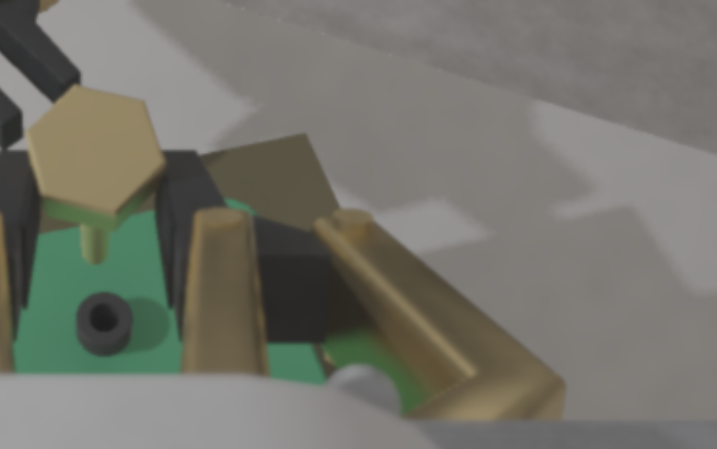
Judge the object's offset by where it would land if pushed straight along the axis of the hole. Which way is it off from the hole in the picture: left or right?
Left

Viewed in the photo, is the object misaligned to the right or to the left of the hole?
Left

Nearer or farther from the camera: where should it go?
nearer

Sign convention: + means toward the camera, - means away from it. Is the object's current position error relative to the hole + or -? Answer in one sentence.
The error is -.

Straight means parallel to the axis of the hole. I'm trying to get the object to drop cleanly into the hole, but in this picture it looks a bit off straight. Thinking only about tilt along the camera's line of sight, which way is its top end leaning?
Toward the camera
